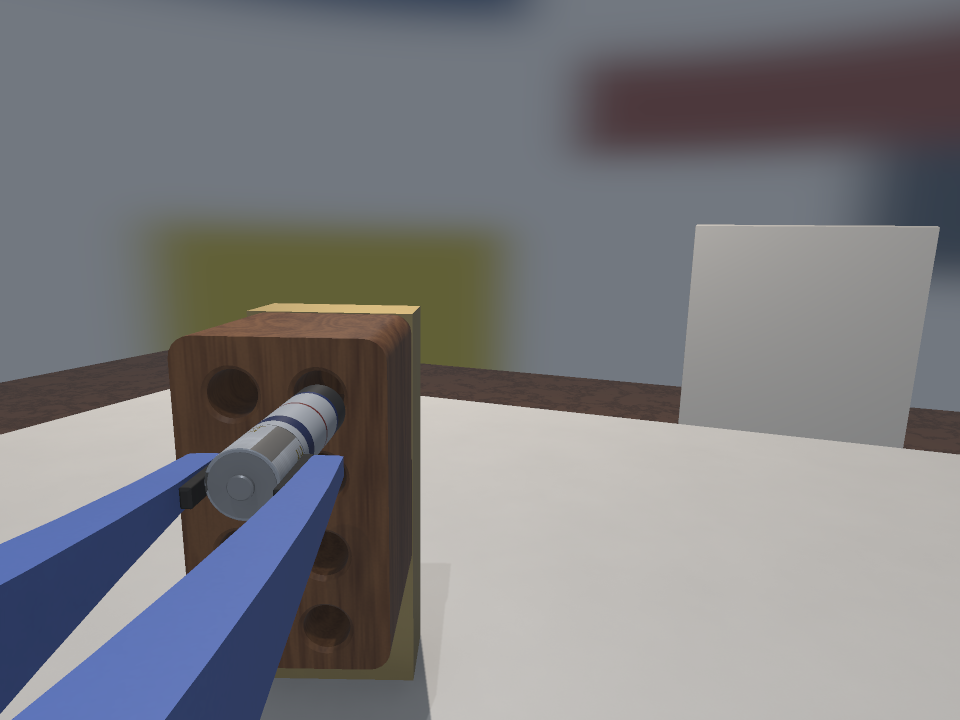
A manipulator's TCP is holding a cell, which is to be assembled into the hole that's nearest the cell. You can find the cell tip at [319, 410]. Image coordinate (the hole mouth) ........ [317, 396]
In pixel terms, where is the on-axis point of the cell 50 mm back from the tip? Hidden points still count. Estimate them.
[242, 485]
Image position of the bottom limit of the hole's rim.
[318, 421]
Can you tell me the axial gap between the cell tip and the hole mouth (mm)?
15.1 mm
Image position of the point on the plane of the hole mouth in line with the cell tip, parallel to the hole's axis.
[333, 395]
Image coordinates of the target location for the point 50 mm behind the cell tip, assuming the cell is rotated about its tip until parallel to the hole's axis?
[244, 485]
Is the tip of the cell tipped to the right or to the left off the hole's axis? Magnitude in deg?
right, 1°
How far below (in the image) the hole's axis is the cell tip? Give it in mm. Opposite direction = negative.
-0.2
